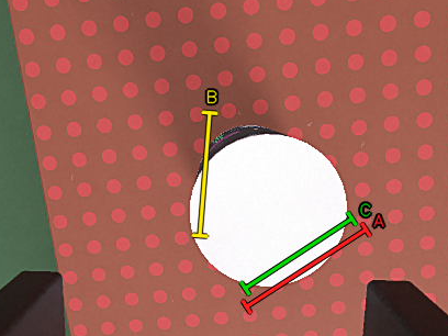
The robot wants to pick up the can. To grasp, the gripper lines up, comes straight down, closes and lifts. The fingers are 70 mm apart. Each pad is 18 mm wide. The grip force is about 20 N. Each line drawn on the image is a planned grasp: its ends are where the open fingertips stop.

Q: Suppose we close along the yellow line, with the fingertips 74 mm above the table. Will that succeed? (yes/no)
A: no
